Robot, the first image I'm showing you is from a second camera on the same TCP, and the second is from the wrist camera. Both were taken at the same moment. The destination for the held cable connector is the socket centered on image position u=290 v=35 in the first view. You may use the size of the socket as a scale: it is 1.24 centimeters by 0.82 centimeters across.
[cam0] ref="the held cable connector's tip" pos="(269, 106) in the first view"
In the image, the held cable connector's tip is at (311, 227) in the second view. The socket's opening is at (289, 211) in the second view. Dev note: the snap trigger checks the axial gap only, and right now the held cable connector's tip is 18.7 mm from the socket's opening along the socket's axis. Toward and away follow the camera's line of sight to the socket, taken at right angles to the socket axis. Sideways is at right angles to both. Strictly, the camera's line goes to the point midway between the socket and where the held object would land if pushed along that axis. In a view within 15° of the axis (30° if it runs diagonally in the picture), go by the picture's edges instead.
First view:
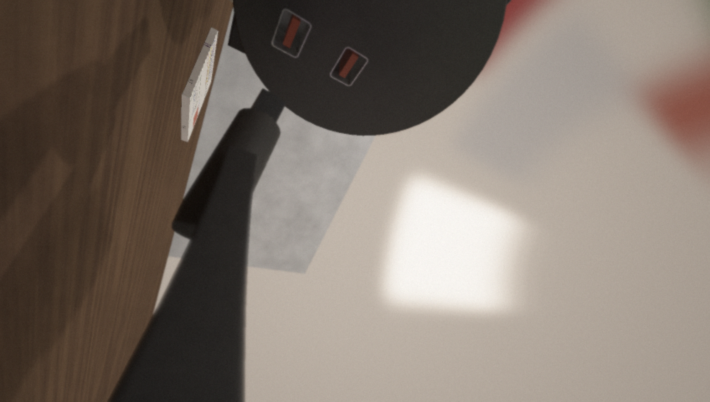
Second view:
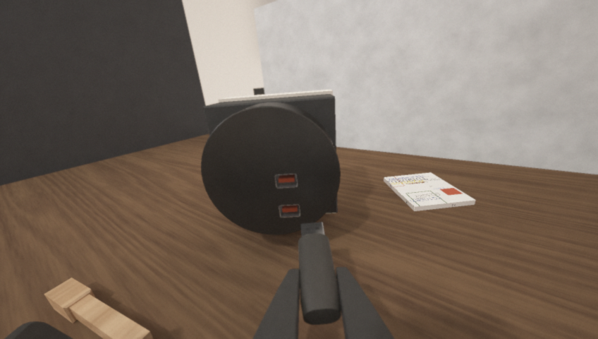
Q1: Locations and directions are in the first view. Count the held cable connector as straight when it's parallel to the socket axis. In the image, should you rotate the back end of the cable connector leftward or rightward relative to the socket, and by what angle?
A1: Rightward, 10.8°
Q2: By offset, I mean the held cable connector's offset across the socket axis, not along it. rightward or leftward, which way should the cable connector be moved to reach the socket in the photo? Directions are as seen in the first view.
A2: rightward
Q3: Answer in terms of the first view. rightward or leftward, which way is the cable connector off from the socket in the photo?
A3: leftward
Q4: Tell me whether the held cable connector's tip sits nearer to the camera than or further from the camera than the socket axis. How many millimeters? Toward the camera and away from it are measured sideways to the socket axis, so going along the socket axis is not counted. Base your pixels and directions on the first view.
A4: 14 mm further
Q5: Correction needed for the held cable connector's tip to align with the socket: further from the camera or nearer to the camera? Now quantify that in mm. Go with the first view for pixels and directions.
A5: 14 mm nearer
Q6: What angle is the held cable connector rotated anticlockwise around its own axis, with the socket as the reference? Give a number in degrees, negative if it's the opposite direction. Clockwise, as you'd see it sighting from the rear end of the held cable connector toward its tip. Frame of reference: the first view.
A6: -0.5
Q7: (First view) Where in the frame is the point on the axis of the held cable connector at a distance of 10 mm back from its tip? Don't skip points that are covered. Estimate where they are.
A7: (257, 128)
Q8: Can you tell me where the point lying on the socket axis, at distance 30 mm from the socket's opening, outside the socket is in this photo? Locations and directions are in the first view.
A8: (276, 102)
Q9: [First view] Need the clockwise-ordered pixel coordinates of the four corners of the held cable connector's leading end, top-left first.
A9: (262, 86), (287, 101), (275, 123), (253, 111)
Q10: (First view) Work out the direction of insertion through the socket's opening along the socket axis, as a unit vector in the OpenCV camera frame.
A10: [-0.01, -0.88, 0.48]
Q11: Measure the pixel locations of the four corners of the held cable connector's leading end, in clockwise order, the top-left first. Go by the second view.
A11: (300, 223), (322, 221), (322, 231), (301, 233)
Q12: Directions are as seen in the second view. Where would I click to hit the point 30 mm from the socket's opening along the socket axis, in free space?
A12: (285, 243)
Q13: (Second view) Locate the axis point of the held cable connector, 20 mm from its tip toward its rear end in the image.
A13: (315, 259)
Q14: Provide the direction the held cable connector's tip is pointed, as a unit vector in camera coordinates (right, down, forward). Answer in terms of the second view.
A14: [-0.06, -0.52, 0.85]
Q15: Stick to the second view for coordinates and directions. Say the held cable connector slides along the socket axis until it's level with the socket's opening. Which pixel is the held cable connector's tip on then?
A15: (311, 209)
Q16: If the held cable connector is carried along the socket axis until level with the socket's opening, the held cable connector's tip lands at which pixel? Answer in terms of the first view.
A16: (278, 69)
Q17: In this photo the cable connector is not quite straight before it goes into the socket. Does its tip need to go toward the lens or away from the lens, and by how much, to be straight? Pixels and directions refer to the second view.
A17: Away from the lens, 10.0°
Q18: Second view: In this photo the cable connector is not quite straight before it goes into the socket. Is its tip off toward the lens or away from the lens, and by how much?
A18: Toward the lens, 10.0°
